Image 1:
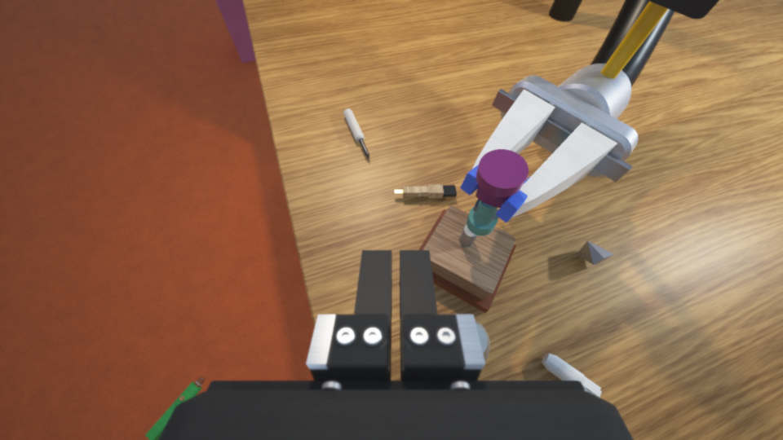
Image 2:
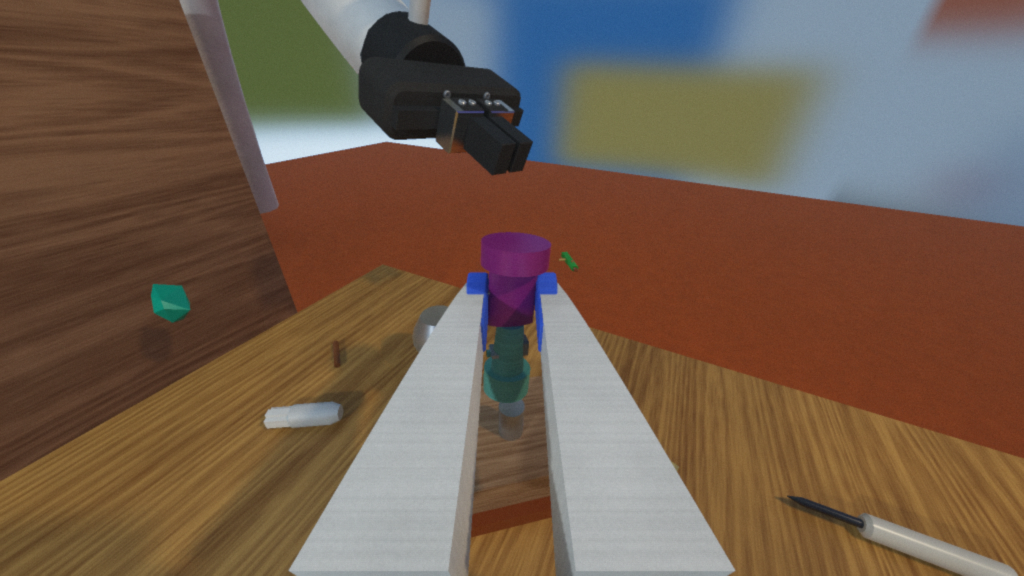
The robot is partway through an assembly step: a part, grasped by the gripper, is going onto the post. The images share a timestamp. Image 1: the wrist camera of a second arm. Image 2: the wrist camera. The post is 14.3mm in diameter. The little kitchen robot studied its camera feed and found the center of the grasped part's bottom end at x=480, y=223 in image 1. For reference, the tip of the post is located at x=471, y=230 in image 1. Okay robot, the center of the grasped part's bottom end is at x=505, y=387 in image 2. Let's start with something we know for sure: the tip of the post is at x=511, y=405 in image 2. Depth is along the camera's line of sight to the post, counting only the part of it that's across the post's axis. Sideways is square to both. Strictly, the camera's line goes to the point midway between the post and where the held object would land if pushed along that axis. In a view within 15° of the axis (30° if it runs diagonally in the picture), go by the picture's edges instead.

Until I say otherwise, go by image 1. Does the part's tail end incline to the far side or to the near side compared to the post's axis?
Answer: near side
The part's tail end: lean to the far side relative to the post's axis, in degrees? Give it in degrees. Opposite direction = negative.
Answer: -7
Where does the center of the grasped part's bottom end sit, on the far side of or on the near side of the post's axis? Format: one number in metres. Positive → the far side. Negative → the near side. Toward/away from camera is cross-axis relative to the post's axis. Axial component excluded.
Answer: 0.000
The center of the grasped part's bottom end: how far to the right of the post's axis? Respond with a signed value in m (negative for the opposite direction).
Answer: 0.004
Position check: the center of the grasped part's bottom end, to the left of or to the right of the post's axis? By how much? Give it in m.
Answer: right, 0.004 m
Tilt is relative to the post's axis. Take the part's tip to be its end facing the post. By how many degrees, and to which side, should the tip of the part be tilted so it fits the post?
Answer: 4° to the left
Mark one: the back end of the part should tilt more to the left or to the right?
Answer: right
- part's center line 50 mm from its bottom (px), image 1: x=493, y=192
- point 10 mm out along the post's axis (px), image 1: x=474, y=224
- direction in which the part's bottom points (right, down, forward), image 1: [0.08, 0.44, 0.90]
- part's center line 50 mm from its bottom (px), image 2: x=511, y=302
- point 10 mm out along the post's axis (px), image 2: x=512, y=393
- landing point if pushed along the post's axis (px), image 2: x=505, y=406
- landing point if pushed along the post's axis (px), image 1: x=475, y=232
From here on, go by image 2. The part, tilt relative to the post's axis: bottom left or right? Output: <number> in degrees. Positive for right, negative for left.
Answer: -2
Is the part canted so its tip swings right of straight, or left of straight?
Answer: Left
